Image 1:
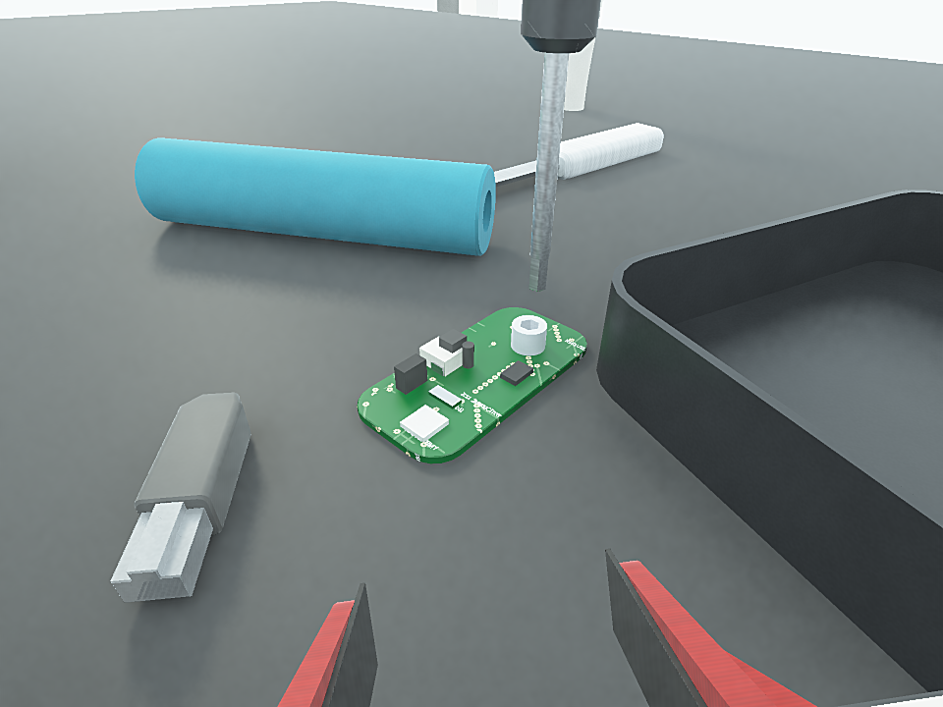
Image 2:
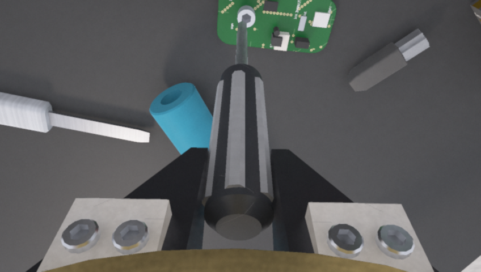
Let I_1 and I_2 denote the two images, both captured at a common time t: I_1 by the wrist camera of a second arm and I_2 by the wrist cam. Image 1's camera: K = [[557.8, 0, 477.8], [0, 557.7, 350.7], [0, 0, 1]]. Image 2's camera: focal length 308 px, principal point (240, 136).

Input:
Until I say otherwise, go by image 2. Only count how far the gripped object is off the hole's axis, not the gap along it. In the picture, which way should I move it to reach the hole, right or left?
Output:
right
